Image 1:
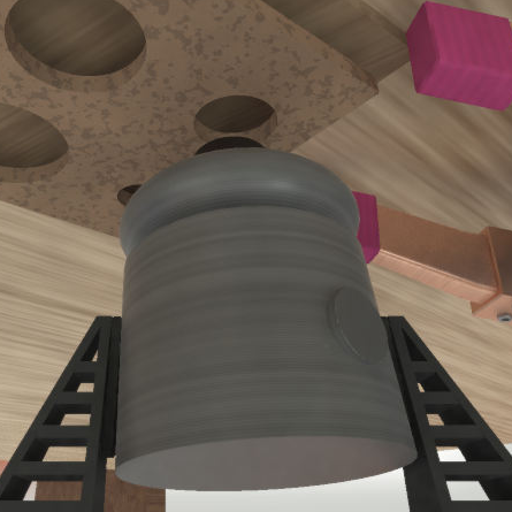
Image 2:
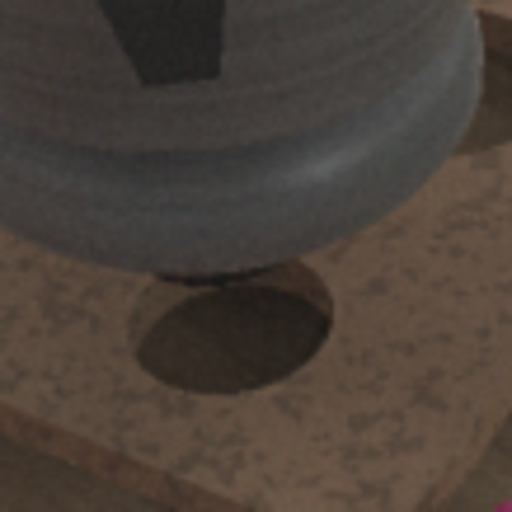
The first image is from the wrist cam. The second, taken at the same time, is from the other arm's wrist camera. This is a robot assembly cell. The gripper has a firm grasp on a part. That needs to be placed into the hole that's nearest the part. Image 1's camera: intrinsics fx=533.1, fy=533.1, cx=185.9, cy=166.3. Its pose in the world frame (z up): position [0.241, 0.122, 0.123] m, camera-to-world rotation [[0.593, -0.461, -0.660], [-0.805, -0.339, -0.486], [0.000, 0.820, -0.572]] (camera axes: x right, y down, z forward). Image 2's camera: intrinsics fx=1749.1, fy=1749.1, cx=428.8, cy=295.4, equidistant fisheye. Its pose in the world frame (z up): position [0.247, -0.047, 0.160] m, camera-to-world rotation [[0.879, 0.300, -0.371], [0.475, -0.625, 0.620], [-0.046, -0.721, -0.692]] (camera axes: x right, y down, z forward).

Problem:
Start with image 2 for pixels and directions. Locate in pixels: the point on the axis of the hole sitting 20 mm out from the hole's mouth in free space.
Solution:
(203, 165)

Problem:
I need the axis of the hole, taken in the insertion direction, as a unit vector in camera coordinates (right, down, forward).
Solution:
[0.05, 0.72, 0.69]

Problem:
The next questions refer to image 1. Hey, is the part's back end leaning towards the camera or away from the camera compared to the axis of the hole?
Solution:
Towards

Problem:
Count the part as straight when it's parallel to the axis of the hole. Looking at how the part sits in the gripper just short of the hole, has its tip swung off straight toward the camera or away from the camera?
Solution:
Its tip has swung 3° away from the camera.

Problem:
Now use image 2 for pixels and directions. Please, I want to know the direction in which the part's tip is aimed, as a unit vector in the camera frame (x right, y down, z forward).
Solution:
[-0.02, 0.70, 0.71]

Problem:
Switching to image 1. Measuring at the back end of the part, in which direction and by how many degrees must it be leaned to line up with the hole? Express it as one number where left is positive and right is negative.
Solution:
+2°

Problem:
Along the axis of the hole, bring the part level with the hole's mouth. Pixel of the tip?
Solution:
(228, 124)

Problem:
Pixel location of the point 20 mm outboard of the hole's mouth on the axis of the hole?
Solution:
(239, 190)

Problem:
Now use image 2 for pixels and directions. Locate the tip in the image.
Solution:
(211, 220)

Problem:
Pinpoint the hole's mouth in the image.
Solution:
(229, 318)

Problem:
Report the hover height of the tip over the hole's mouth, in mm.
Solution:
11.7

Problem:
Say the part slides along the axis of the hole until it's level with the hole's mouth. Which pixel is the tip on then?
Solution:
(226, 306)

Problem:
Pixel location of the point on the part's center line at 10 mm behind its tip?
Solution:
(204, 141)

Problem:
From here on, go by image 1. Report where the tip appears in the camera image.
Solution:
(230, 161)

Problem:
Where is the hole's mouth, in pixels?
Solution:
(235, 123)

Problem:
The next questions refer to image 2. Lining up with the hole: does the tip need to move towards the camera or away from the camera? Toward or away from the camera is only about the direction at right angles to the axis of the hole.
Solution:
Towards
